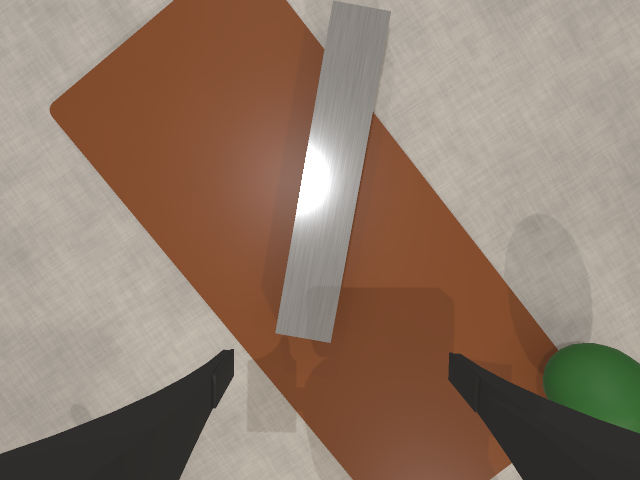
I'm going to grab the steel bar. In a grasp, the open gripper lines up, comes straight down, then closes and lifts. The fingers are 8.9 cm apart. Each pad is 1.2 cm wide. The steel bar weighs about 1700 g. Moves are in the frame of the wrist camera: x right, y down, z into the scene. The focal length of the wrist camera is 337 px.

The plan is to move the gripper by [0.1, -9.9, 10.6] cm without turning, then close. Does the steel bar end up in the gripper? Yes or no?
No

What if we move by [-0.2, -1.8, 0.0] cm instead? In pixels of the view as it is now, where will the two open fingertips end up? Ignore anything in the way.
[229, 318] and [443, 322]

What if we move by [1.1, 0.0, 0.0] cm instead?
[261, 362] and [475, 365]

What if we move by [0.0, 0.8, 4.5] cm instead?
[254, 347] and [417, 350]

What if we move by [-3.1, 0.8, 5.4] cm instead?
[203, 342] and [357, 344]

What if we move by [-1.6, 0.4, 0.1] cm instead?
[196, 371] and [409, 375]

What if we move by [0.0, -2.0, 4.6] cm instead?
[255, 296] and [416, 299]

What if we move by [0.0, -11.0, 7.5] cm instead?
[264, 147] and [404, 149]
